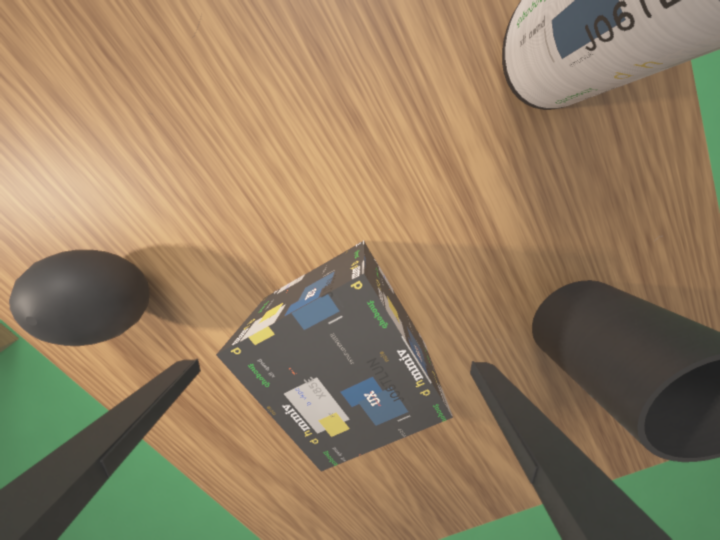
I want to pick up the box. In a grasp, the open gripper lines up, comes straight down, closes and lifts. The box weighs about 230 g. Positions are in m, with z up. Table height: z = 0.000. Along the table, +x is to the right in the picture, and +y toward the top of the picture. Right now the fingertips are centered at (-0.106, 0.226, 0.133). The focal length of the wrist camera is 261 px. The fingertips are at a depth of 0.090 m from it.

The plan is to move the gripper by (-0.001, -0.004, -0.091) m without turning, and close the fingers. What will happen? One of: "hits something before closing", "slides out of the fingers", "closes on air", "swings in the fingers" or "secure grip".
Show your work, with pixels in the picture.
Open fingertips: (278, 281) and (415, 281)
Their height above the table: 0.043 m
Way in: clear.
The fingers overlap it by 0.037 m from their tips.
They meet a corner or a slope.
That's too steep for friction to hold.
Answer: slides out of the fingers

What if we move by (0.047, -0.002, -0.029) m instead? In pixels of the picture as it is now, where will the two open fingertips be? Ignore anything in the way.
(342, 325) and (550, 327)

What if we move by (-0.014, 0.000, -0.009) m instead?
(177, 347) and (423, 349)

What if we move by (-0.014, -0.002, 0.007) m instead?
(147, 382) and (435, 385)

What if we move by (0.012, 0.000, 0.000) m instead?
(234, 365) and (506, 367)

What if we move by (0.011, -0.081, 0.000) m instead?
(259, 516) and (470, 519)

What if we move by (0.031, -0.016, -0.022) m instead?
(306, 361) and (518, 363)

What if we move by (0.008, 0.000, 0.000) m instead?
(223, 364) and (495, 367)

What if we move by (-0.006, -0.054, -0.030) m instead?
(242, 411) and (421, 413)
